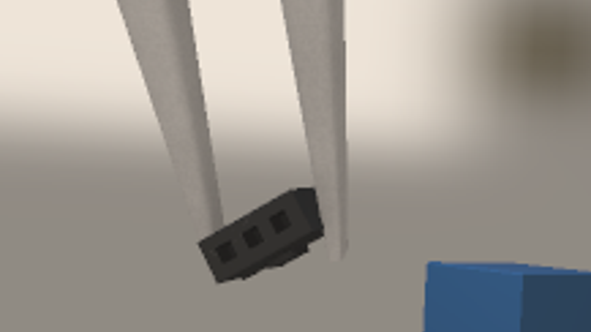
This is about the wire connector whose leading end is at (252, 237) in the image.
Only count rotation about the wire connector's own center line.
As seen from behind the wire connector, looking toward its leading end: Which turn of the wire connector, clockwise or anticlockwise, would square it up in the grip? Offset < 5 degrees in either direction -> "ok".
anticlockwise
